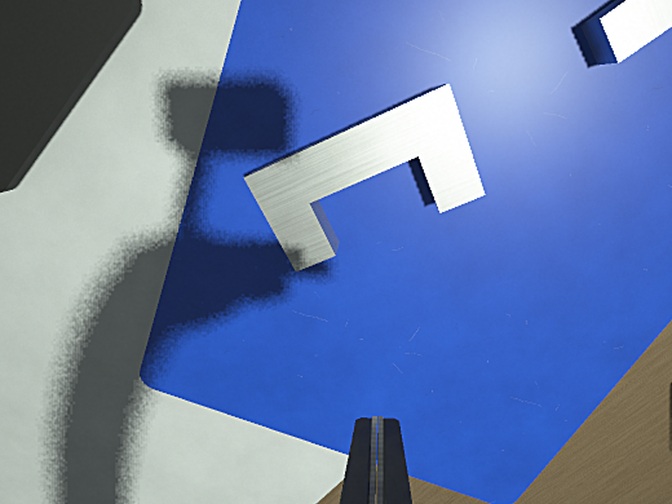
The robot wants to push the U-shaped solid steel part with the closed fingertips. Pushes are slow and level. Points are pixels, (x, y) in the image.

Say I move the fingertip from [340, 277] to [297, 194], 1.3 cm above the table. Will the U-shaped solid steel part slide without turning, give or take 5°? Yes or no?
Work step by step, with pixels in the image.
In the image, it goes mostly up.
The center of mass is at [362, 172].
The push's line passes left of the center of mass.
Pushing up, left of the center of mass, turns it clockwise.
Answer: No
